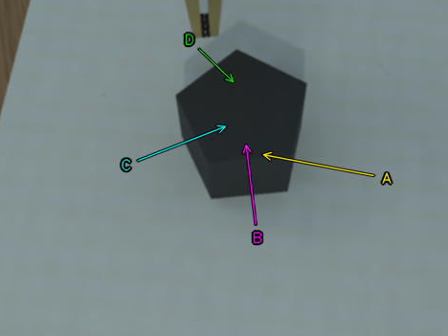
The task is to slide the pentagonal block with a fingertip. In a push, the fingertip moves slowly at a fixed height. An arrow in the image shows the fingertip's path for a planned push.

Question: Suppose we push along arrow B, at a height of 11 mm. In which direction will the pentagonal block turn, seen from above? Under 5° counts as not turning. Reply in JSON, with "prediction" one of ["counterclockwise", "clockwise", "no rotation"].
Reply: {"prediction": "no rotation"}
